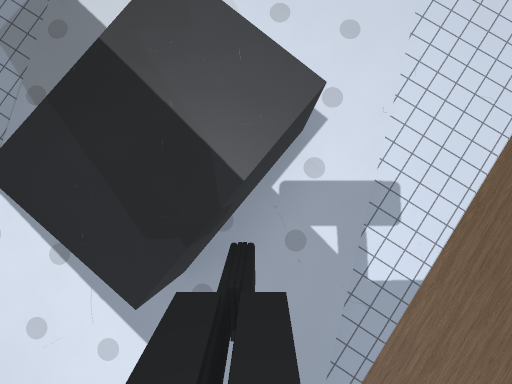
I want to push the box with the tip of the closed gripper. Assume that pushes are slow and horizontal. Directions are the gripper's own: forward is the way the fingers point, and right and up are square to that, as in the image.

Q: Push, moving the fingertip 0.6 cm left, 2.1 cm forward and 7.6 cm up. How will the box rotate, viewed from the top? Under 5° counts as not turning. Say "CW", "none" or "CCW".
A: CCW
